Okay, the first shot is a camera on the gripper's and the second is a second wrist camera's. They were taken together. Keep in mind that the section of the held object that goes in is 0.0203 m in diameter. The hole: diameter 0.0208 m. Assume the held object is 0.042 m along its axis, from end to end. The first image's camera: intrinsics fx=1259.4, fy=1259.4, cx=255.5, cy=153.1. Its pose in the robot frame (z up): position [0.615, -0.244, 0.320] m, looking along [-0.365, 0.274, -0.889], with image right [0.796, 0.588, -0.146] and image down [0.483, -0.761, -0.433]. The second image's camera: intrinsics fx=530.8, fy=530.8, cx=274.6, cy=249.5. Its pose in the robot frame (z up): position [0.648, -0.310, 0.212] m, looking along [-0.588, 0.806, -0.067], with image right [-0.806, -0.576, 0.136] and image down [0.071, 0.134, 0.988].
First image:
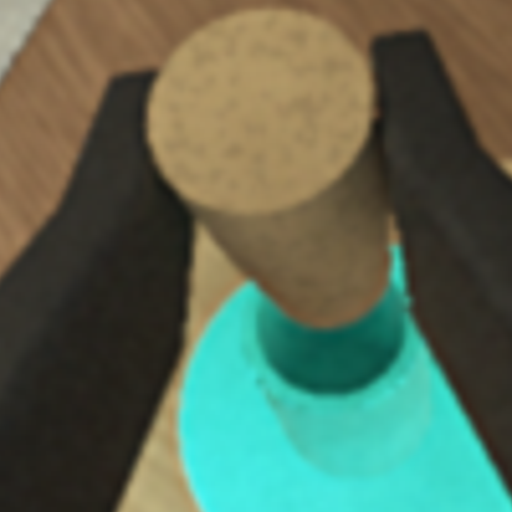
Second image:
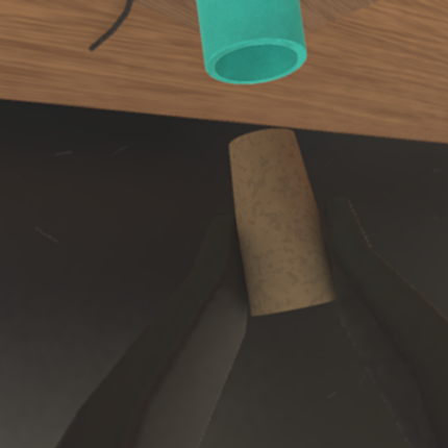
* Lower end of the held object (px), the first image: [326, 263]
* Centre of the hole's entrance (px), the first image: [330, 322]
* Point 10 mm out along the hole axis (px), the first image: [323, 297]
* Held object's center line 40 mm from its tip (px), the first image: [261, 116]
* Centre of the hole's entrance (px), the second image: [256, 64]
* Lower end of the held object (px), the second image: [261, 140]
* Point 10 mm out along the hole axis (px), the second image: [261, 103]
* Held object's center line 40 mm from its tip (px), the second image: [293, 299]
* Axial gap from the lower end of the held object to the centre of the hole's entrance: 0.0187 m
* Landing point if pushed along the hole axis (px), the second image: [251, 67]
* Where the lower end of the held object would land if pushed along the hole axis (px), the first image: [340, 312]
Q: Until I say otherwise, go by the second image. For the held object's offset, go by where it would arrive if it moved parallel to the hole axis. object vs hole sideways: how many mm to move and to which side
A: 1.3 mm, right
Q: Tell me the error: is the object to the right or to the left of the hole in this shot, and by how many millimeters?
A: To the left, 1.3 millimeters
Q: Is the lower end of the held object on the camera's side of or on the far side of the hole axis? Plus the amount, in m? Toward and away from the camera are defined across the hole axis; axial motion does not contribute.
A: Far side, 0.0014 m
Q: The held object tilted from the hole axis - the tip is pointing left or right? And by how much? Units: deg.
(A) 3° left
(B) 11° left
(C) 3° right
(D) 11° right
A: A
